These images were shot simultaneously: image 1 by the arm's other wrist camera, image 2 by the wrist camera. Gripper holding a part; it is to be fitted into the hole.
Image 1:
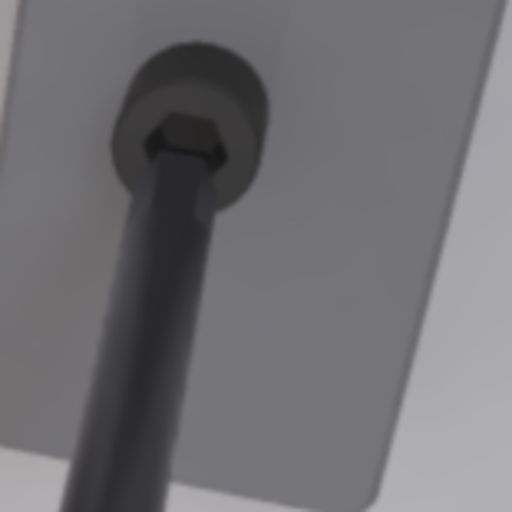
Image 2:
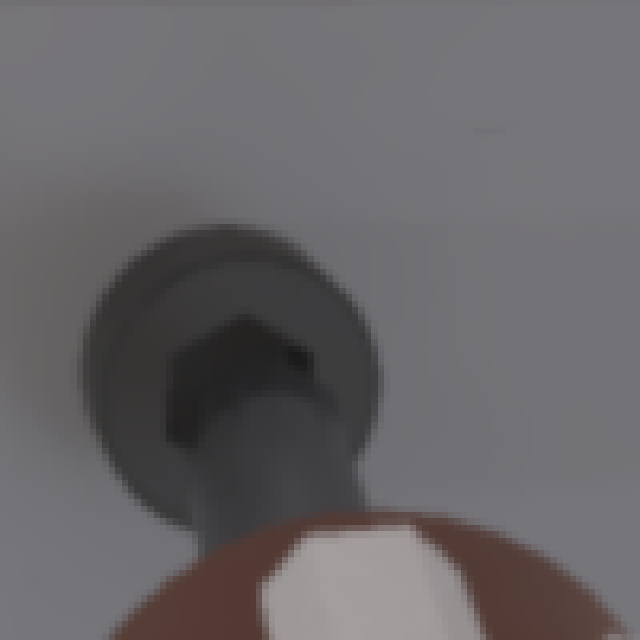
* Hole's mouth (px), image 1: [185, 151]
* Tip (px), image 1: [177, 184]
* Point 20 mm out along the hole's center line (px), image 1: [156, 252]
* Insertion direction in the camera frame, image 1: [0.21, -0.49, 0.85]
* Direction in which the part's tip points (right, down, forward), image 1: [0.19, -0.56, 0.81]
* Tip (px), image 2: [258, 426]
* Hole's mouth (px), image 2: [239, 397]
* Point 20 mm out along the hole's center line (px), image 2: [300, 481]
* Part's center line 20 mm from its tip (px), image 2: [283, 532]
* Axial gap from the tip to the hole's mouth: 6.9 mm
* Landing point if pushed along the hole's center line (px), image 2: [239, 399]
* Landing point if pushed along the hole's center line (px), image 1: [186, 151]

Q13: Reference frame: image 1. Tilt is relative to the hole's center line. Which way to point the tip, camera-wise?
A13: Away from the camera.

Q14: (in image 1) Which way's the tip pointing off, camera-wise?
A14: Toward the camera.

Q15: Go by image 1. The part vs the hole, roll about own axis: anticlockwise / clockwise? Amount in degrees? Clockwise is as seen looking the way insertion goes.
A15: 1° clockwise

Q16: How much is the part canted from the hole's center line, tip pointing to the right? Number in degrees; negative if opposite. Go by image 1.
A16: -2

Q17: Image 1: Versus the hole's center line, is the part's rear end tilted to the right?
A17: Yes

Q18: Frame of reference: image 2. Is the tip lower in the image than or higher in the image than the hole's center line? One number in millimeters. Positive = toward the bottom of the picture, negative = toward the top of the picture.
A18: 0.1

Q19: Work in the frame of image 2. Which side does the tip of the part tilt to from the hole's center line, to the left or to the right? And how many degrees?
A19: 4° right

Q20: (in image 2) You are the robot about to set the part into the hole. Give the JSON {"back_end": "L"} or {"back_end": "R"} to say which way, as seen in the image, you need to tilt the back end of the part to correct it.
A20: {"back_end": "R"}
